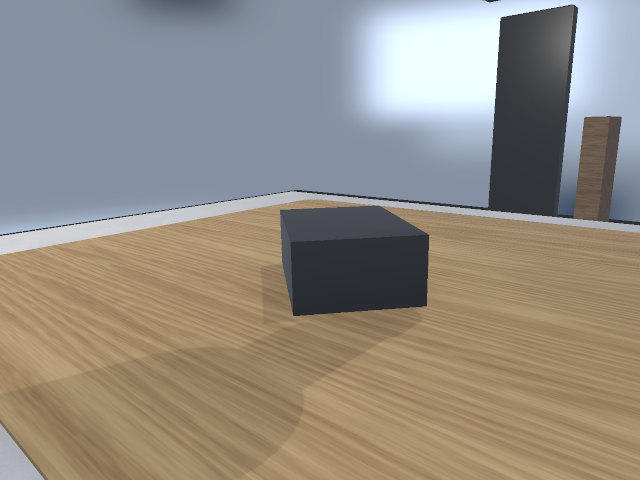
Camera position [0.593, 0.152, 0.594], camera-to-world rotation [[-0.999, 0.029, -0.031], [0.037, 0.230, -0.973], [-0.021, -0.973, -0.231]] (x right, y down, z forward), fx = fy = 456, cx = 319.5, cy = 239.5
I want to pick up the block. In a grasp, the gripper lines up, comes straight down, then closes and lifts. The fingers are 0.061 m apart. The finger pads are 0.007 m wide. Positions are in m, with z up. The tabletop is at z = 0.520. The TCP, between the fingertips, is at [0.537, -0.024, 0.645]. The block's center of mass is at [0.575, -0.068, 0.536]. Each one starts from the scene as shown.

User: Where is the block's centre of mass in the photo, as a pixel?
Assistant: [343, 251]

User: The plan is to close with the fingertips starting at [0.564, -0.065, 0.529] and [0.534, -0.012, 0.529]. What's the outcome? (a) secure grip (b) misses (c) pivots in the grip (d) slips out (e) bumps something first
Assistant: e

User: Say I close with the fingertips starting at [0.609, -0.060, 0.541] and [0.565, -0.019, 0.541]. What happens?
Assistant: It slips out as the fingers close.
